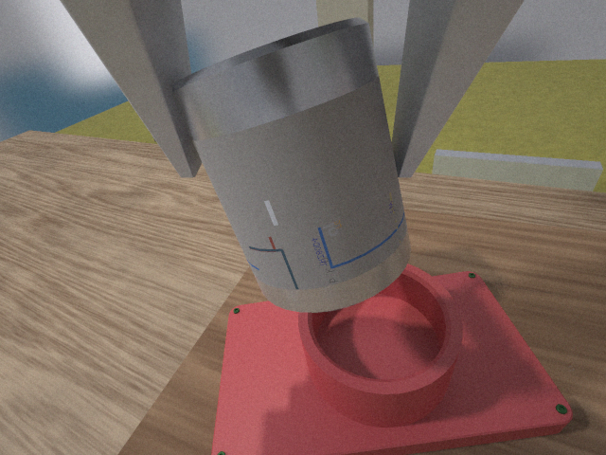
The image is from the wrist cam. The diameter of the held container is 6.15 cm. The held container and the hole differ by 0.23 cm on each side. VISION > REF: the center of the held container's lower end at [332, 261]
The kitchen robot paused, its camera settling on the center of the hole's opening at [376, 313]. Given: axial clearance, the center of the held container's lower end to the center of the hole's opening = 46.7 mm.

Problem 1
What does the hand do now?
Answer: Tilt the held container's rear end 10.9° to the right and 10.7° toward the viewer, pivoting on its leading end. Move the held container 18.1 mm to the right and 9.0 mm away from the viewer. Then push it straight in.
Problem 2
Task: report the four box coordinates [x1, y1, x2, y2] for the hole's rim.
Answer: [311, 266, 446, 377]
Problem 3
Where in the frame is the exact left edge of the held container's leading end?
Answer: [267, 273]
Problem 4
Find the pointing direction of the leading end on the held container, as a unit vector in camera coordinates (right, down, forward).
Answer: [0.30, 0.85, 0.43]
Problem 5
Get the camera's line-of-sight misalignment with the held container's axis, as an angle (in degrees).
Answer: 57.3°
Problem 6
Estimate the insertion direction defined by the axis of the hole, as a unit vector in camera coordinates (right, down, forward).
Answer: [0.13, 0.77, 0.62]
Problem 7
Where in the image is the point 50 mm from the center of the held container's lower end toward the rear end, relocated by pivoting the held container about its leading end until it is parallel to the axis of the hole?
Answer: [320, 146]
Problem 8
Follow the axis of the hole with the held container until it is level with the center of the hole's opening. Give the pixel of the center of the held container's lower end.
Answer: [340, 328]
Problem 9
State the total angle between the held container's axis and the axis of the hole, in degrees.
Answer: 15.2°
